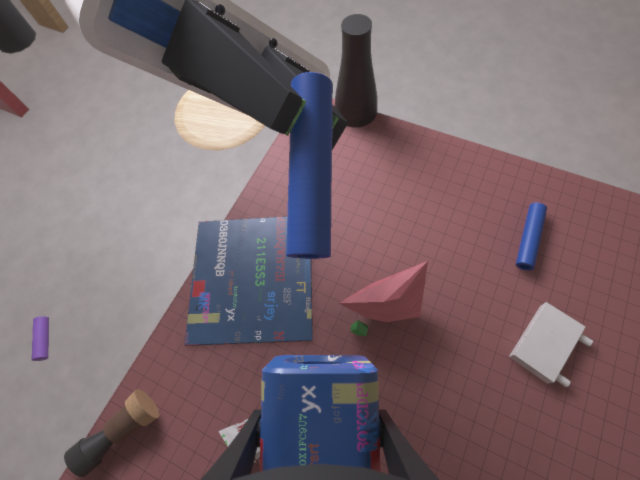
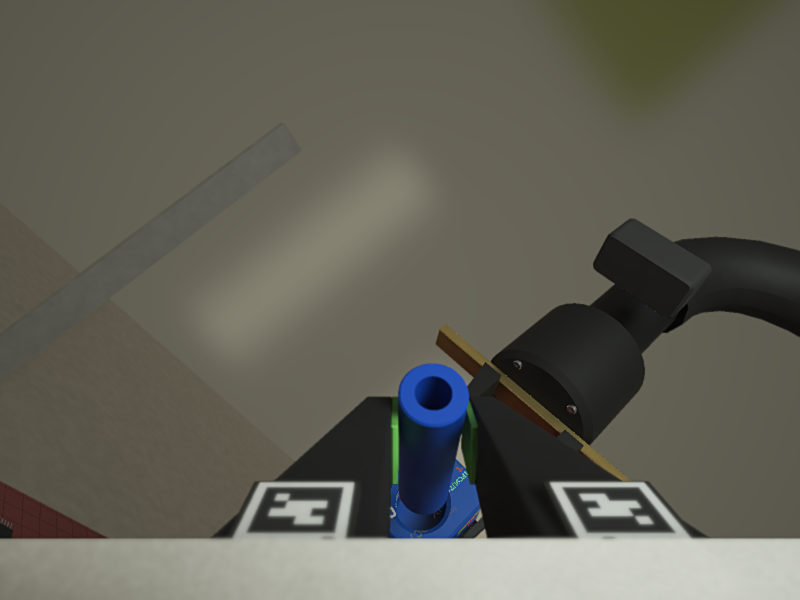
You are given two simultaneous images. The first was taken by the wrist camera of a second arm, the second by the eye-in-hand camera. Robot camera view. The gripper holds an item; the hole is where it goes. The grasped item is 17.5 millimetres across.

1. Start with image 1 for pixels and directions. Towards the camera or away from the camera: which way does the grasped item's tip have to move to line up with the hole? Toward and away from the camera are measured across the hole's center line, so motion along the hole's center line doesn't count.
Towards

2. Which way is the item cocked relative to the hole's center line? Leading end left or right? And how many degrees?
1° left

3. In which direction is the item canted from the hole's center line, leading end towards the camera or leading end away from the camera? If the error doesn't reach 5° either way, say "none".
none
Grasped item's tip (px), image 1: (308, 256)
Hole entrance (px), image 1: (319, 359)
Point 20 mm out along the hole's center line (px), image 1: (319, 303)
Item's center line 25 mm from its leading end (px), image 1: (309, 194)
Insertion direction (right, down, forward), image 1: [0.00, 0.98, -0.18]
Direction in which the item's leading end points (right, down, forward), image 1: [-0.02, 0.99, -0.16]
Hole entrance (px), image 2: (420, 502)
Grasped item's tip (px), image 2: (423, 489)
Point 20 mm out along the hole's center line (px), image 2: (422, 487)
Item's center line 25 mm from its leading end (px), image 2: (426, 463)
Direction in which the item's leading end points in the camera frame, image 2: [0.00, 0.60, 0.80]
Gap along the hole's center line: 38.5 mm
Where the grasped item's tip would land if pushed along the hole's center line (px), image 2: (420, 517)
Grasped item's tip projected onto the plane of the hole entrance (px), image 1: (308, 358)

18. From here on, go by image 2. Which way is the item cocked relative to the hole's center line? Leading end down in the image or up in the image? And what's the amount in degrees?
1° down
